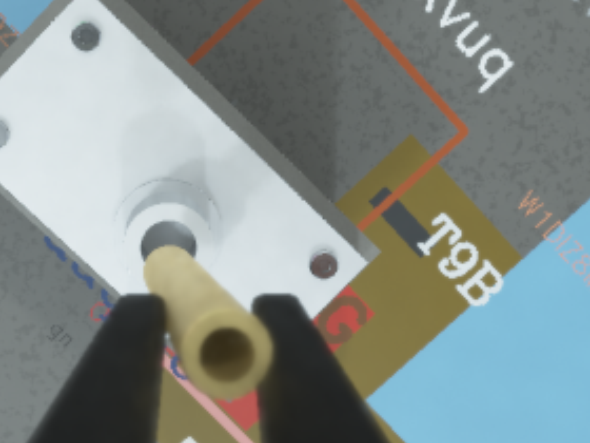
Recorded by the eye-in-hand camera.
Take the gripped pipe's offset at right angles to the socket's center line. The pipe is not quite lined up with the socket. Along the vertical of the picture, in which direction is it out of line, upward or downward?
Downward
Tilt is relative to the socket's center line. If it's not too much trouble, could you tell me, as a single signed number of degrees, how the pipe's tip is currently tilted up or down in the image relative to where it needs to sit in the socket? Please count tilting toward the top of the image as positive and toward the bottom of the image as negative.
-7°
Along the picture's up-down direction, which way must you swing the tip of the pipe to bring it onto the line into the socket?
Upward
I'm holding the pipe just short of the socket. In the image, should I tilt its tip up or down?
Up
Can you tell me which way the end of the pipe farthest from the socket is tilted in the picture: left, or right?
Right
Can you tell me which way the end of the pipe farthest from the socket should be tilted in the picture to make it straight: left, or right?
Left
